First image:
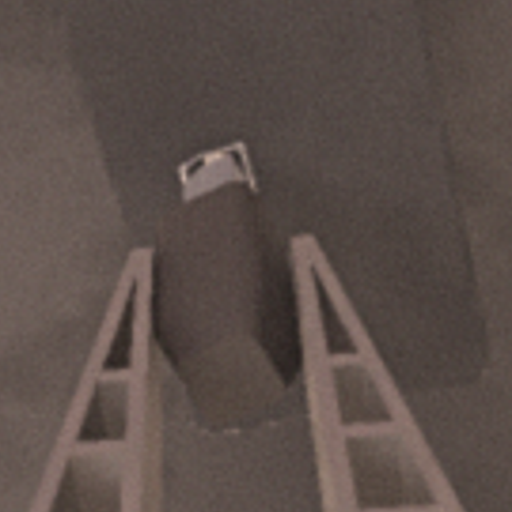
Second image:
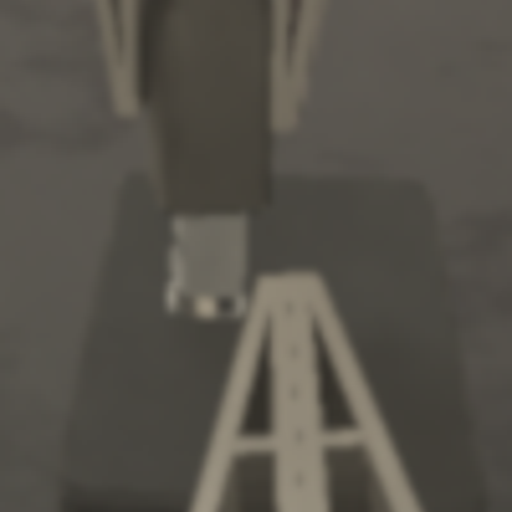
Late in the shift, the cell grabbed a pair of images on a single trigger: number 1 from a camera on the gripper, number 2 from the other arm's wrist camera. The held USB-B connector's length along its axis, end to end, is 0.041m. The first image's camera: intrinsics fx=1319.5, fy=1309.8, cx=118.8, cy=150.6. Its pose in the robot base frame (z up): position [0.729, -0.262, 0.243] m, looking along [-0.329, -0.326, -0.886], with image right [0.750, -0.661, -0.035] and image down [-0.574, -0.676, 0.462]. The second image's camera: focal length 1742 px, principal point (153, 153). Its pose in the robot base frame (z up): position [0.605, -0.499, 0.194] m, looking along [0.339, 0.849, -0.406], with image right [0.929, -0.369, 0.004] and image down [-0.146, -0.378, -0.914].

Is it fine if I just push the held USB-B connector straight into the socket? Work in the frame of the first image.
Not yet. Turn the held USB-B connector 14° clockwise, as seen from its rear end. Then guide it straight in.
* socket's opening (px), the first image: (218, 182)
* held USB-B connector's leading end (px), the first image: (219, 188)
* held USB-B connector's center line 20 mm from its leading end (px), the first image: (224, 271)
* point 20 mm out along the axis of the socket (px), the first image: (223, 264)
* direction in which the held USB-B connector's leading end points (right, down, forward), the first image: [0.04, -0.46, 0.89]
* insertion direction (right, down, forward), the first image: [0.03, -0.46, 0.89]
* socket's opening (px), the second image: (206, 297)
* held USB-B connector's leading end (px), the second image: (206, 283)
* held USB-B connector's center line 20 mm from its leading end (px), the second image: (209, 130)
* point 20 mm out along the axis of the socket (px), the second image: (208, 145)
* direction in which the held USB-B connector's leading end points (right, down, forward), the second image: [-0.01, 0.92, 0.40]
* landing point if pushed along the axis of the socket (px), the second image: (206, 297)
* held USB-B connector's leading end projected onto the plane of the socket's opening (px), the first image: (218, 181)
